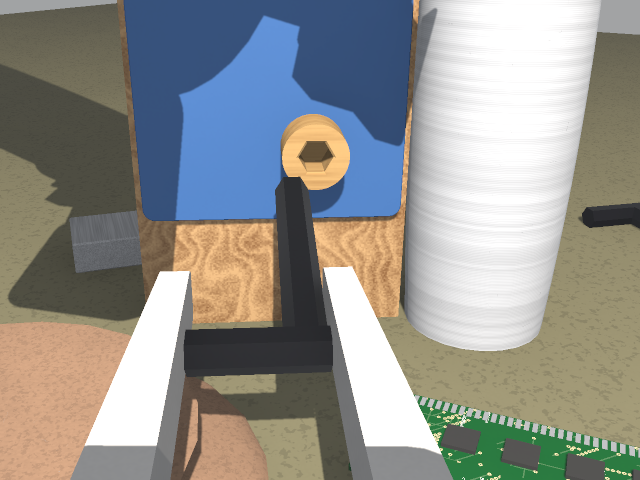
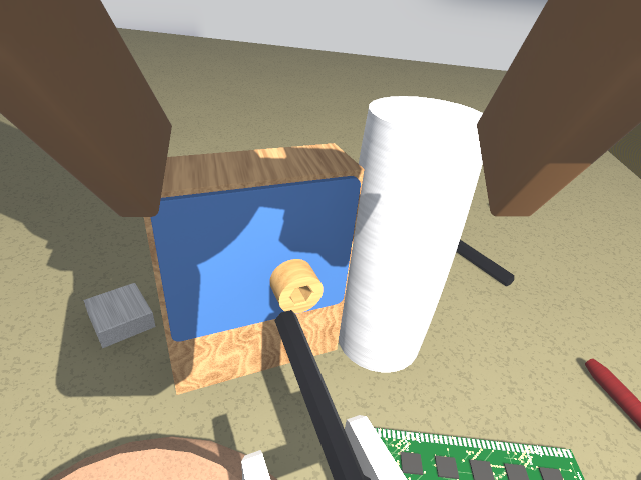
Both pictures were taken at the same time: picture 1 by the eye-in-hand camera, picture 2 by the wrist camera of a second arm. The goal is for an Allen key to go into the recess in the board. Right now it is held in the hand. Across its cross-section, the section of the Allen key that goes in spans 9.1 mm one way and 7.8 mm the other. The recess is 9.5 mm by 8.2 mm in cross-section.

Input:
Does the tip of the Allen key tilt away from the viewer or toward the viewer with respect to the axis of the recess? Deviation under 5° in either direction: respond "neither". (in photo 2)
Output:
Toward

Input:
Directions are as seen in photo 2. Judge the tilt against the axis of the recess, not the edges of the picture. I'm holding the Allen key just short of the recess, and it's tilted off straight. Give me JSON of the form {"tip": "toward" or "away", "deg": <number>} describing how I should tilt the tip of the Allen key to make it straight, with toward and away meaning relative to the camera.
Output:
{"tip": "away", "deg": 8.0}
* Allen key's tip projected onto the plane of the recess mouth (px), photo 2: x=284, y=315

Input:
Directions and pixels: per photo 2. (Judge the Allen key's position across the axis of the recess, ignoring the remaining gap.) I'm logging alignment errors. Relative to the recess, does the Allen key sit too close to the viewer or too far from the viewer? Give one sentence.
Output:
It sits too far from the viewer.

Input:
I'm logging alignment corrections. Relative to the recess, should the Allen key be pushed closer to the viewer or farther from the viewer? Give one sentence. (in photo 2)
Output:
It should be pushed closer to the viewer.
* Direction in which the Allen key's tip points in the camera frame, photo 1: [-0.08, -0.53, 0.84]
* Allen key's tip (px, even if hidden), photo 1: x=291, y=188
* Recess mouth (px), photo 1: x=316, y=157
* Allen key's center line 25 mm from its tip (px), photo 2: x=307, y=372
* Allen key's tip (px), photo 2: x=285, y=316
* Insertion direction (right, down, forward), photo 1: [-0.09, -0.39, 0.91]
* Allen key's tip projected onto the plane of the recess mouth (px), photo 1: x=291, y=188

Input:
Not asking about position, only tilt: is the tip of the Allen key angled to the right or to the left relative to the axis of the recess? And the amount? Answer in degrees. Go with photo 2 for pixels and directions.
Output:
Right, 3.7°

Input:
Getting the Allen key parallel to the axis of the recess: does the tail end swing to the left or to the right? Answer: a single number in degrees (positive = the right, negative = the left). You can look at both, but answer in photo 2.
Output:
3.7
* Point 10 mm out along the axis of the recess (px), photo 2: x=311, y=313
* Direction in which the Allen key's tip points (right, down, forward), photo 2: [-0.36, -0.66, 0.66]
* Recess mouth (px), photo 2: x=301, y=295
